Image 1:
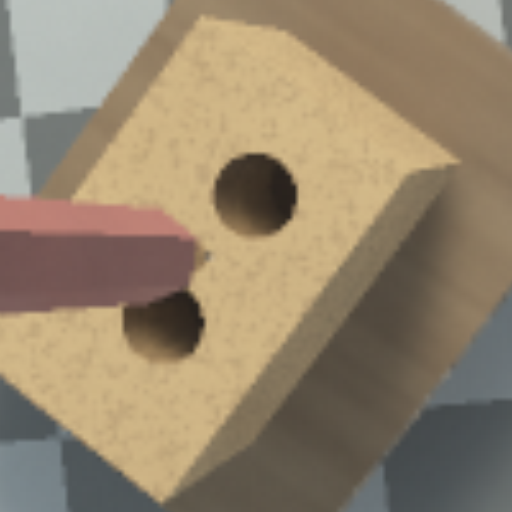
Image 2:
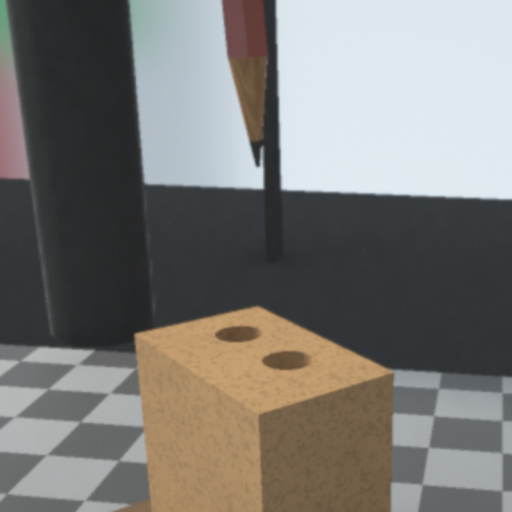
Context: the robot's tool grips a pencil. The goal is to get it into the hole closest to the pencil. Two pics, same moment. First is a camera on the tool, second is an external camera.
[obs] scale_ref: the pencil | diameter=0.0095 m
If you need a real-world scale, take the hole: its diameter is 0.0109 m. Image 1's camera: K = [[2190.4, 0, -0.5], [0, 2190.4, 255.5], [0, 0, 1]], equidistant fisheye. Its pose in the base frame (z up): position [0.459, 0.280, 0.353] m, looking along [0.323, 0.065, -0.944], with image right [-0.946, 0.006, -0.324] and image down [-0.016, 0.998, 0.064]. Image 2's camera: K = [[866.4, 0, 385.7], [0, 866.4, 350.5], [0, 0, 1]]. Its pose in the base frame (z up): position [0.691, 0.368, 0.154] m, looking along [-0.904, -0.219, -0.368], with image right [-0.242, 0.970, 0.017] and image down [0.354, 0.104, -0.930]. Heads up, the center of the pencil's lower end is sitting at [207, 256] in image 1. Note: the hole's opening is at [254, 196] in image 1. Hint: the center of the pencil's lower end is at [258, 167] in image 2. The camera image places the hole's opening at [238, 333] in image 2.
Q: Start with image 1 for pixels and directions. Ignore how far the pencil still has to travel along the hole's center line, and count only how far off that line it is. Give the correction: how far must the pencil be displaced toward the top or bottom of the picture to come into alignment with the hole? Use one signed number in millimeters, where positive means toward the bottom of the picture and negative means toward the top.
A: -5.1 mm

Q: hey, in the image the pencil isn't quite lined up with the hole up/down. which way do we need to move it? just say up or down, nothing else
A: up

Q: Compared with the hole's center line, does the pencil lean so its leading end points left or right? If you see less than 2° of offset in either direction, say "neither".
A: neither

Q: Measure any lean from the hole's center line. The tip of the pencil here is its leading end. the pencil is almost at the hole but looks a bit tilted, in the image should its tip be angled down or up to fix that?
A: its tip should be angled up.

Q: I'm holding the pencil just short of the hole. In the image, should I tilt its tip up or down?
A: Up
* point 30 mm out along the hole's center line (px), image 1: [198, 205]
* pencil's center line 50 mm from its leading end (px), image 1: [74, 256]
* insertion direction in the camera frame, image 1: [0.32, -0.06, 0.94]
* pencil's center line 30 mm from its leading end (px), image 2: [243, 19]
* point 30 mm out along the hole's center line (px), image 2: [232, 205]
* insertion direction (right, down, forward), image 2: [-0.02, 0.93, 0.37]
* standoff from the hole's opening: 38.1 mm
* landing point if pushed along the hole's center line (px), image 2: [264, 331]
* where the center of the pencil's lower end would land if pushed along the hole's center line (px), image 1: [277, 236]

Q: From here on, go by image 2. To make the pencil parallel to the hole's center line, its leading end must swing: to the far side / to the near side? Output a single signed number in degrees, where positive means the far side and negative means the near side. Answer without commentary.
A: +2
